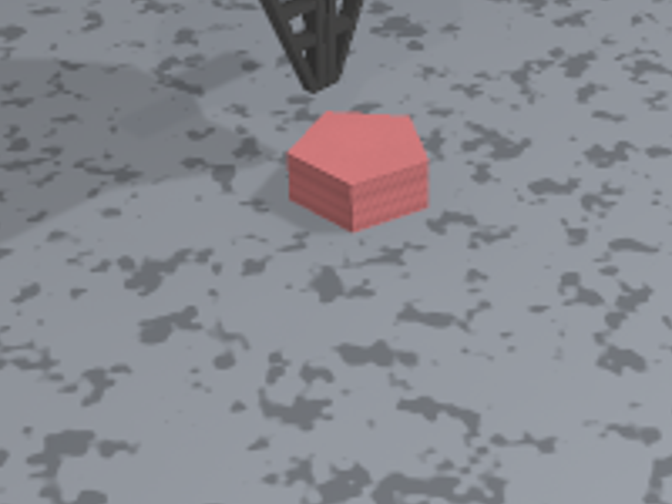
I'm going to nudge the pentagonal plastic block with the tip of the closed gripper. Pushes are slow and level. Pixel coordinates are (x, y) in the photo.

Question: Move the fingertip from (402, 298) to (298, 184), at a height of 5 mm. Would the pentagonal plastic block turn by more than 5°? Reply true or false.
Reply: true
